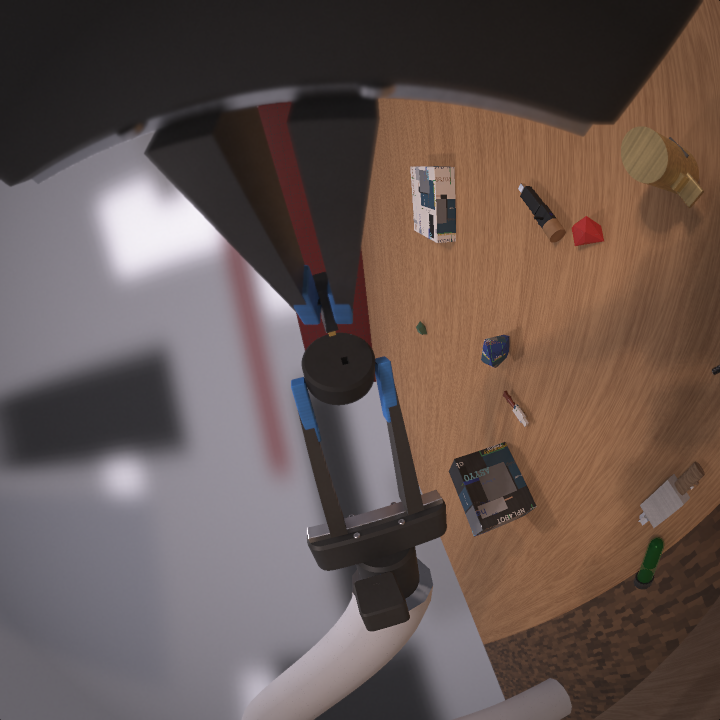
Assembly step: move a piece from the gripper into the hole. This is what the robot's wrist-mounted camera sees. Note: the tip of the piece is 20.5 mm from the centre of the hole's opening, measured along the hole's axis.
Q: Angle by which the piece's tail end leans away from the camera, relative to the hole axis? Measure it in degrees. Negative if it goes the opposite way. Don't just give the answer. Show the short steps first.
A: Tip at (331, 332)
30 mm back along its center line: (323, 291)
If it were straight, that would be at (326, 286)
The difference has a component of 4.3 px nearer to the camera
At about 1.47 px/mm, that's 4.3 / 1.47 = 2.9 mm
Its tail end leans asin(2.9 / 30) = 6° that way, so its tip points further from the camera
Answer: -6

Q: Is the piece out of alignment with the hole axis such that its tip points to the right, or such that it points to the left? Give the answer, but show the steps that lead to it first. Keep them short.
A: Tip at (331, 332)
30 mm back along its center line: (323, 291)
If it were straight, that would be at (326, 286)
The difference has a component of 3.4 px to the left
At about 2.31 px/mm, that's 3.4 / 2.31 = 1.5 mm
Its tail end leans asin(1.5 / 30) = 3° that way, so its tip points to the right
Answer: Right

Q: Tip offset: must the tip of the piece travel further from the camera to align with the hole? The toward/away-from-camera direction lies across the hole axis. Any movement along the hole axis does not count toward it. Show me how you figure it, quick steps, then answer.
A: Tip at (331, 332), hole at (345, 360)
Gap along the axis ≈ 20.5 mm
Pushed straight in, it lands at (334, 357)
Its miss has a component of 4.4 px further from the camera
Scale that way ≈ 1.44 px/mm
Offset = 4.4 / 1.44 = 3.1 mm
Answer: No

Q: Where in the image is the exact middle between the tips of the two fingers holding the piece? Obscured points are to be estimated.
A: (328, 312)

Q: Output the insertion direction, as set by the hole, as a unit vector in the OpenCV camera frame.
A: [0.01, 0.60, 0.80]

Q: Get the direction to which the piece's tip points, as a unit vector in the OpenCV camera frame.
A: [0.04, 0.51, 0.86]

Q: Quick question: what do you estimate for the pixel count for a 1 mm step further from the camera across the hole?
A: 1.5

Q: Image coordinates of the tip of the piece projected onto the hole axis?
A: (343, 336)
